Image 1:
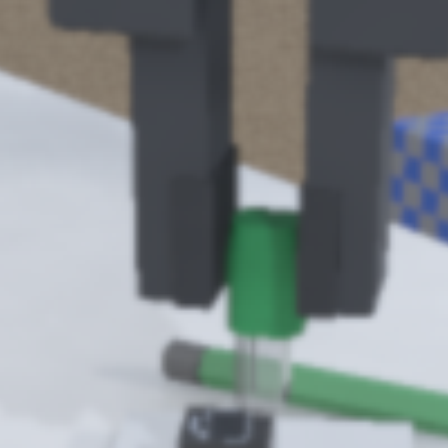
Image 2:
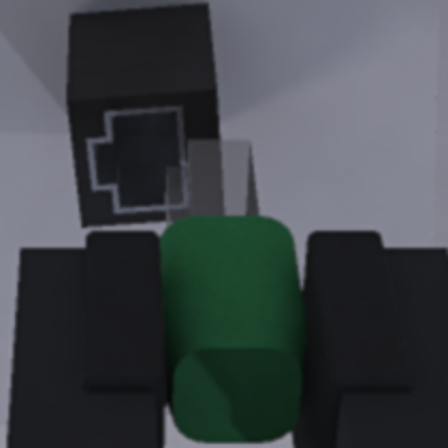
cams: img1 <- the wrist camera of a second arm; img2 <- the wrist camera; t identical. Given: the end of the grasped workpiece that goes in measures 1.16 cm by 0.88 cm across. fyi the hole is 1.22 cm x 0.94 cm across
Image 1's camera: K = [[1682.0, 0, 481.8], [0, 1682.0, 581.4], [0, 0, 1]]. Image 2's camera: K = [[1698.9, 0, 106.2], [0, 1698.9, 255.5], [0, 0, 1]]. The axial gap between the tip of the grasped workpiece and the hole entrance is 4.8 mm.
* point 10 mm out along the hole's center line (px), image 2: (149, 212)
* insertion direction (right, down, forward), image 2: [0.00, -0.59, 0.80]
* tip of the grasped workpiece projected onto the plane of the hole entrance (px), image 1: (267, 428)
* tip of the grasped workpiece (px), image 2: (216, 184)
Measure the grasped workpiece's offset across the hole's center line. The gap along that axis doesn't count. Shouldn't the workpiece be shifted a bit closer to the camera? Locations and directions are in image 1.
No
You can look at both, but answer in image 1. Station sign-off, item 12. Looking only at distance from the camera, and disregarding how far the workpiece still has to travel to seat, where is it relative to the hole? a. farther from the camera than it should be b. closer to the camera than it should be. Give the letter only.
b
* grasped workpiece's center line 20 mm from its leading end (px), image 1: (268, 299)
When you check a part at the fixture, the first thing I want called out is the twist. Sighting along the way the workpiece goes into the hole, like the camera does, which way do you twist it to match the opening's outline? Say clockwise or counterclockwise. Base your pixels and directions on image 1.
counterclockwise
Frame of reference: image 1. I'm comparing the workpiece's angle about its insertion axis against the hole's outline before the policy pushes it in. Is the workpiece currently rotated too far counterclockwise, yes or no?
No.
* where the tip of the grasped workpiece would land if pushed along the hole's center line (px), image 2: (214, 160)
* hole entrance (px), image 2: (147, 160)
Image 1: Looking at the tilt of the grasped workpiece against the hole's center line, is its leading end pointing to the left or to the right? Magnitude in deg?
0°
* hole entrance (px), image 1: (226, 425)
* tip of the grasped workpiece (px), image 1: (267, 404)
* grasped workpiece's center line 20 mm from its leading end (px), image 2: (227, 298)
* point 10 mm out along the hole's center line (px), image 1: (226, 374)
